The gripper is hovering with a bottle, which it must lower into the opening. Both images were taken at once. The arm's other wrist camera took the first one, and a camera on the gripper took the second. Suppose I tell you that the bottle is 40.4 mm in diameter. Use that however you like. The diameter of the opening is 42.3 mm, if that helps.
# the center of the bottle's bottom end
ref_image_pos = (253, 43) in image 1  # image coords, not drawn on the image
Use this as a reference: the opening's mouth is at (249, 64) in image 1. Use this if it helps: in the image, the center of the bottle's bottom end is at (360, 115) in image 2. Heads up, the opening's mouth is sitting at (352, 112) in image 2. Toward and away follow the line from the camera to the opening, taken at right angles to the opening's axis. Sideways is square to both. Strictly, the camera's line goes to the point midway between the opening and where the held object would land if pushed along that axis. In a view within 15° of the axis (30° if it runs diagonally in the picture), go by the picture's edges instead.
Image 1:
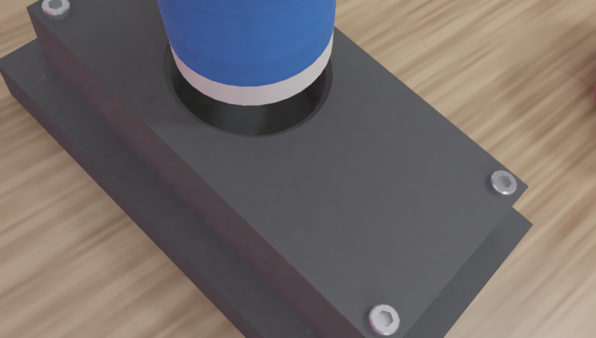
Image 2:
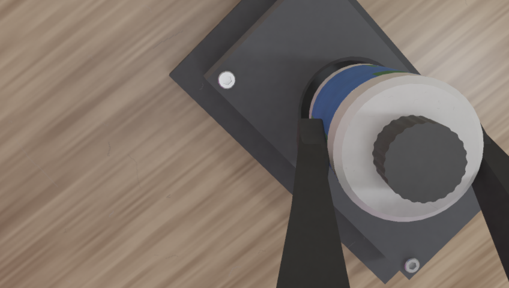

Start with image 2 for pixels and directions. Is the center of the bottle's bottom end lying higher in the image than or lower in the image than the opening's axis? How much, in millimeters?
0.2 mm higher

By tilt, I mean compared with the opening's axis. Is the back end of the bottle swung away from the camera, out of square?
No

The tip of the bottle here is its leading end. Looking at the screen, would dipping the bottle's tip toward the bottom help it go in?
Yes

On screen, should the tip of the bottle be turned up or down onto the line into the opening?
down
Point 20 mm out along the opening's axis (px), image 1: (256, 12)
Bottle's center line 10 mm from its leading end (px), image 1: (250, 16)
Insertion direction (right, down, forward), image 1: [-0.15, 0.46, 0.87]
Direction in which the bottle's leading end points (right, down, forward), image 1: [0.00, 0.46, 0.89]
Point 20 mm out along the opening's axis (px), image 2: (370, 120)
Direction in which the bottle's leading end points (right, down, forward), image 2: [0.00, -0.21, 0.98]
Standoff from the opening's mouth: 8.7 mm
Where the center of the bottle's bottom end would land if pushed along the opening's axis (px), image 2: (352, 112)
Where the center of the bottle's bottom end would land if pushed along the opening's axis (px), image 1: (250, 64)

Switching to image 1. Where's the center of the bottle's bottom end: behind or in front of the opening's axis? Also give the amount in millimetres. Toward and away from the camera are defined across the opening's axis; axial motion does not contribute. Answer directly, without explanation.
0.1 mm behind

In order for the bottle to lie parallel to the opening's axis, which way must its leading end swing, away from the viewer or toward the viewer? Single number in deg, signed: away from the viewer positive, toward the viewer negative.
-1.4
